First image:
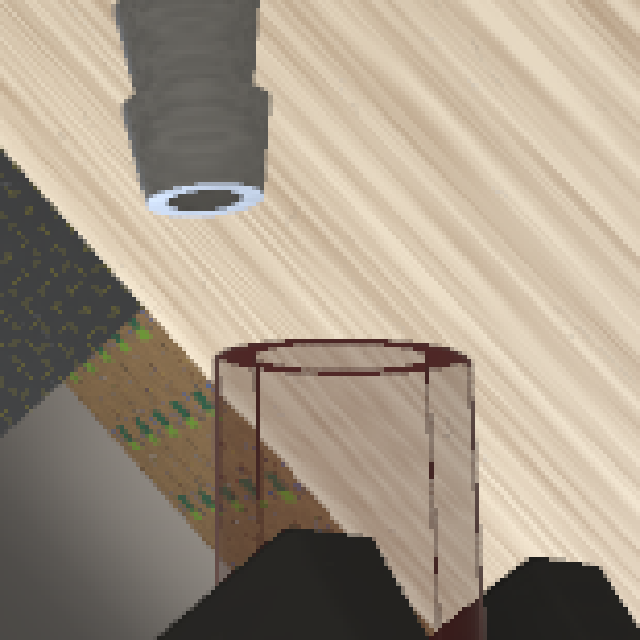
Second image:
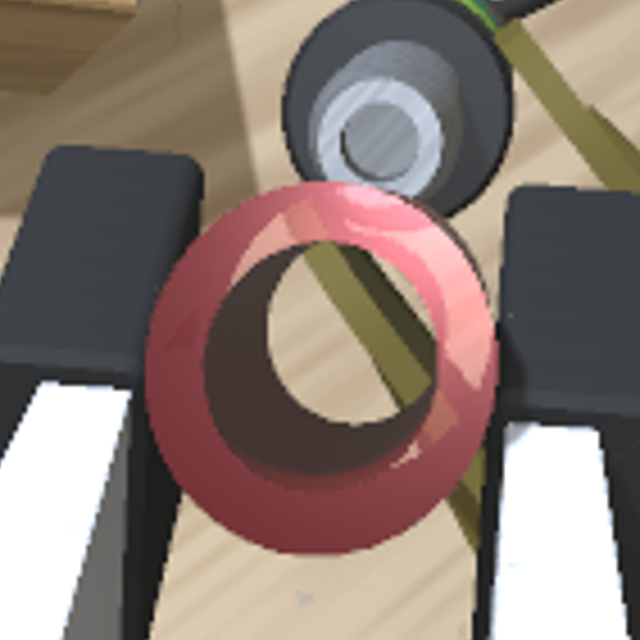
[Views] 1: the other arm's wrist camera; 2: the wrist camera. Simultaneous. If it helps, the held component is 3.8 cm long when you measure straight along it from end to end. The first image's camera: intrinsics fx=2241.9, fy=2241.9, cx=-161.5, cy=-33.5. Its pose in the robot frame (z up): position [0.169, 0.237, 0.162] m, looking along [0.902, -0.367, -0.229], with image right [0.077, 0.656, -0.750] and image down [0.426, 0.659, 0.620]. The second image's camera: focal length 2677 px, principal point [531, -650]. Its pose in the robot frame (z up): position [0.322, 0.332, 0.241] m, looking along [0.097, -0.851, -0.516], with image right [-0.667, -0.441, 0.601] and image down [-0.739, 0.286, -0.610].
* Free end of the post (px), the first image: [204, 200]
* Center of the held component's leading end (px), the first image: [340, 357]
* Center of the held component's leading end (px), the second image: [357, 327]
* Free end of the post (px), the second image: [379, 142]
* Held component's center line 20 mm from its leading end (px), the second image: [340, 344]
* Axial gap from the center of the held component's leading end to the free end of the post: 12.0 mm
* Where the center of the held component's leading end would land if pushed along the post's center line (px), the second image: [368, 297]
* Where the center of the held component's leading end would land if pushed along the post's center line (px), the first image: [318, 166]
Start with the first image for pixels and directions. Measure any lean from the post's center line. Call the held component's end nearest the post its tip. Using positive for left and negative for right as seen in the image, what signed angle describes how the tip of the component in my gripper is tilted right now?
-5°
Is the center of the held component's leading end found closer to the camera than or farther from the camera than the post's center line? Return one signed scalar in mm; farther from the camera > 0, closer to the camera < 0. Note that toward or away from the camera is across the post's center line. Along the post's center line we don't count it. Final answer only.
-5.5
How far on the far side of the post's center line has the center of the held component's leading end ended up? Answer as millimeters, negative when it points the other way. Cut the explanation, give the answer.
-5.5
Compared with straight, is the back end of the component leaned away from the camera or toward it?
Away from the camera
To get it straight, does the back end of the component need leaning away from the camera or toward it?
Toward the camera
